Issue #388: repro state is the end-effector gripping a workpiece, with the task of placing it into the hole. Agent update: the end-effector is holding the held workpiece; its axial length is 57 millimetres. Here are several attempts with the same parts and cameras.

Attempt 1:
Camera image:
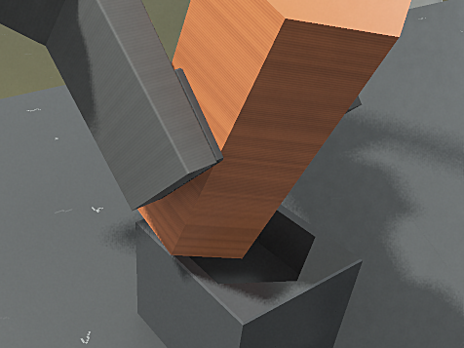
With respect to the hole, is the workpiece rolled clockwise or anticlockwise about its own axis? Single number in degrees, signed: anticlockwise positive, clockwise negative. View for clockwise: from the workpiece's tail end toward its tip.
3

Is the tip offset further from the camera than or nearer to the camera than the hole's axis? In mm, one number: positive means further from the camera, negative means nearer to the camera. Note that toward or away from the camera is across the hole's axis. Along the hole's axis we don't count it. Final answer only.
2

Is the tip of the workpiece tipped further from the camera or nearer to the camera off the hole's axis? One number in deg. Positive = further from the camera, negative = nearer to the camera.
16

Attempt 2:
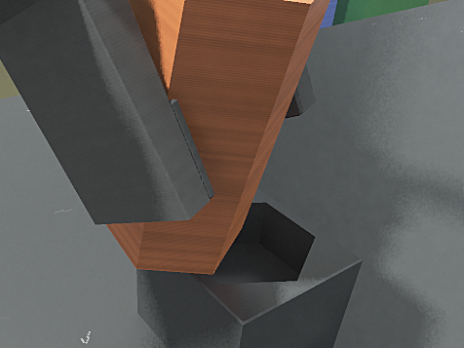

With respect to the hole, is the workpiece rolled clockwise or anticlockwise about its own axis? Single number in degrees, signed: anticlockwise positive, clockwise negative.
-2

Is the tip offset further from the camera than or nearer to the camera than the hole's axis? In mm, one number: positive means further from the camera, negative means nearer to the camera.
-3

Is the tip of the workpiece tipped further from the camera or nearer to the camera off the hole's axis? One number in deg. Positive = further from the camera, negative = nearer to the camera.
8

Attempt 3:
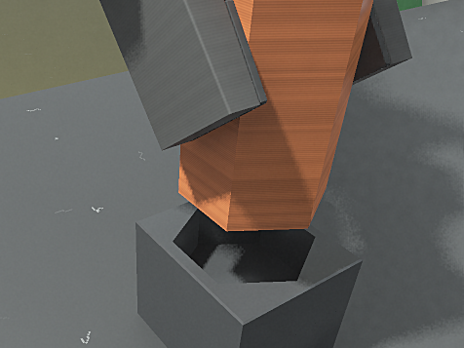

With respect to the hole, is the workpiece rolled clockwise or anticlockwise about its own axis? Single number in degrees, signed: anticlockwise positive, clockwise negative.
0

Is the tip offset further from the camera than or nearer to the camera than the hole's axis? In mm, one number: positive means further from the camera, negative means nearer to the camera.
0

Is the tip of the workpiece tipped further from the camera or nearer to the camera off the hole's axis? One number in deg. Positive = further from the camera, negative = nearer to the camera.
0
